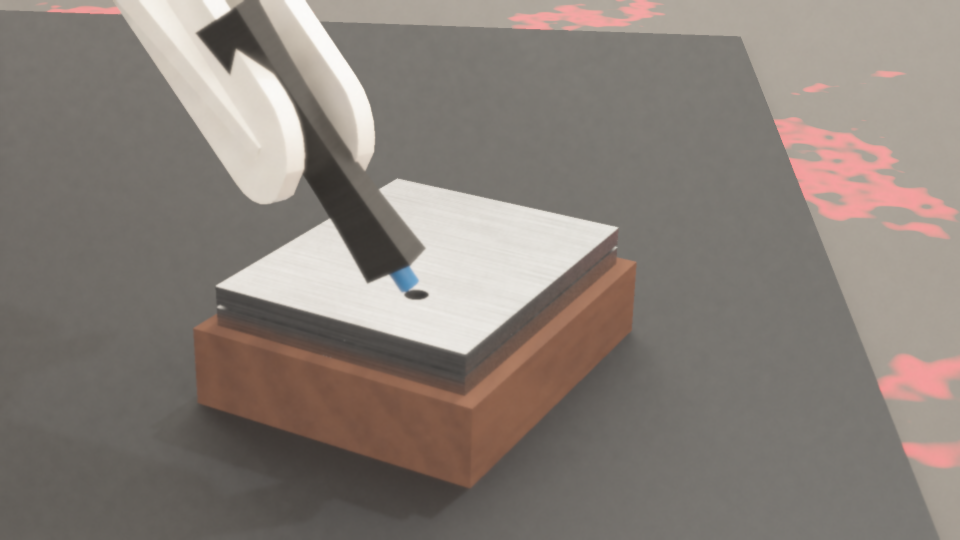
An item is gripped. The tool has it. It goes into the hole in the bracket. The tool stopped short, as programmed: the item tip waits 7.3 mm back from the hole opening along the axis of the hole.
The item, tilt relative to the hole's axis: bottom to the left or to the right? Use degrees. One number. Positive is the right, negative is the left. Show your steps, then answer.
Bottom at (410, 286)
50 mm back along its center line: (255, 58)
If it were straight, that would be at (411, 21)
The difference has a component of 158.7 px to the left
At about 5.77 px/mm, that's 158.7 / 5.77 = 27.5 mm
Its tail end leans asin(27.5 / 50) = 33° that way, so its bottom points to the right
Answer: 33
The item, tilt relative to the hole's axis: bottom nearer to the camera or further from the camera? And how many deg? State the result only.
Nearer, 9 degrees
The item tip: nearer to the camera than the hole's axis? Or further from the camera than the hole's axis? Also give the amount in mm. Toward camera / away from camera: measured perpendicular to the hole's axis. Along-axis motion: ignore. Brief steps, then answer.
Bottom at (410, 286), hole at (416, 294)
Gap along the axis ≈ 7.3 mm
Pushed straight in, it lands at (410, 321)
Its miss has a component of 27.0 px nearer to the camera
Scale that way ≈ 2.3 px/mm
Offset = 27.0 / 2.3 = 11.7 mm
Answer: Nearer, 11.7 mm
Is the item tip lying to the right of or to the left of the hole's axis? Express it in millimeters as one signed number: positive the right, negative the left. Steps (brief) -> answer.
Bottom at (410, 286), hole at (416, 294)
Gap along the axis ≈ 7.3 mm
Pushed straight in, it lands at (410, 321)
Its miss has a component of 6.2 px to the left
Scale that way ≈ 5.26 px/mm
Offset = 6.2 / 5.26 = 1.2 mm
Answer: -1.2
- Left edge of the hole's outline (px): (404, 294)
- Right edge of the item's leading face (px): (419, 280)
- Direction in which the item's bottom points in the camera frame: [0.53, 0.81, 0.25]
